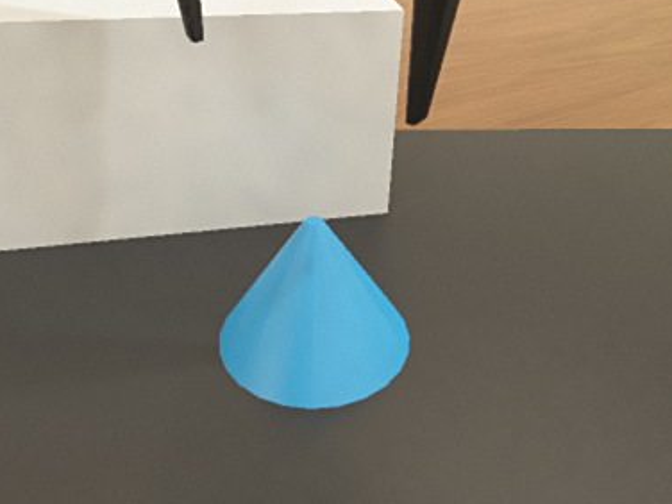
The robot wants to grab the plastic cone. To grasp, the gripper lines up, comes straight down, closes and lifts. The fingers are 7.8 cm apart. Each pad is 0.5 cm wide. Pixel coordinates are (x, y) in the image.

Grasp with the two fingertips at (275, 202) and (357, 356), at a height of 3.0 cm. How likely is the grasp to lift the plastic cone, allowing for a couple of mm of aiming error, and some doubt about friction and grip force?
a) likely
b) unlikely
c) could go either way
c
